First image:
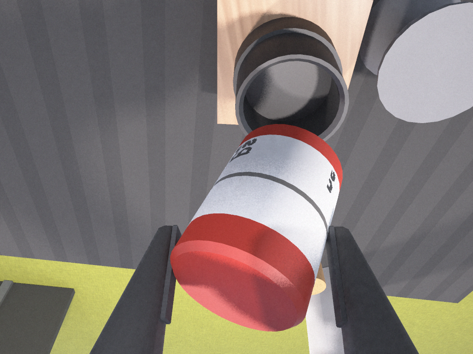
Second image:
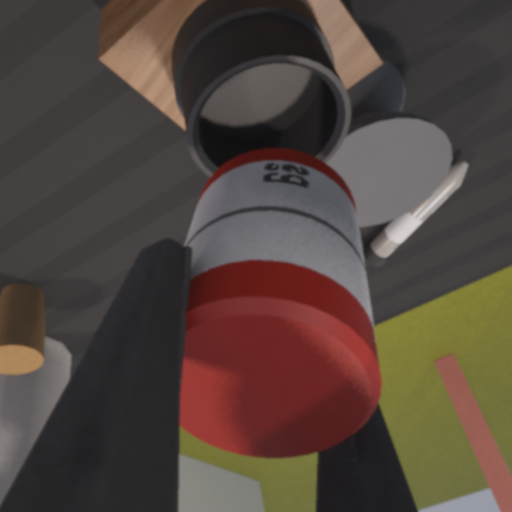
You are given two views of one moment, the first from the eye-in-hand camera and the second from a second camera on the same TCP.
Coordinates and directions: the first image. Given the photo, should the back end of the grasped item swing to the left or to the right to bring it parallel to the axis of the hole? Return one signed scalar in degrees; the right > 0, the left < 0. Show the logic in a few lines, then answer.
Leading end at (288, 166)
50 mm back along its center line: (243, 268)
If it were straight, that would be at (302, 276)
The difference has a component of 57.5 px to the left
At about 3.31 px/mm, that's 57.5 / 3.31 = 17.4 mm
Its back end leans asin(17.4 / 50) = 20° that way, so its leading end points to the right
So: 20
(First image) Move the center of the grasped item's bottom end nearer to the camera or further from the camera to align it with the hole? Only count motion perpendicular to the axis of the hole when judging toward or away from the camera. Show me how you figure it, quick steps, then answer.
The first image: leading end at (288, 166), hole at (291, 109)
The second image: leading end at (276, 216), hole at (269, 130)
Let g be the gap along the axis, d the offset away from the first image's camera, and s the offset to the right in the first image
s ≈ -4.3 mm
In the first image it looks 22.2 mm out along the axis: 0.53 g + 0.85 d + 0.02 s = 22.2
In the second image it looks -5.3 mm across the axis (right is positive): -0.8 d + 0.6 s = -5.3
Solving: g = 36.6 mm, d = 3.4 mm
So: Nearer
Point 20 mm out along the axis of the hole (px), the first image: (295, 133)
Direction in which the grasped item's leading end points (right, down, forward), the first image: [0.38, -0.65, 0.66]
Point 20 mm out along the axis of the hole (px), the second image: (282, 172)
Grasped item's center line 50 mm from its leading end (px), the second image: (264, 354)
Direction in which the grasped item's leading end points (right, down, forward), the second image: [0.11, -0.54, 0.84]
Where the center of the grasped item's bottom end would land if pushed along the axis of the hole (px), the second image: (253, 132)
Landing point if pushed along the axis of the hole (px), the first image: (282, 116)
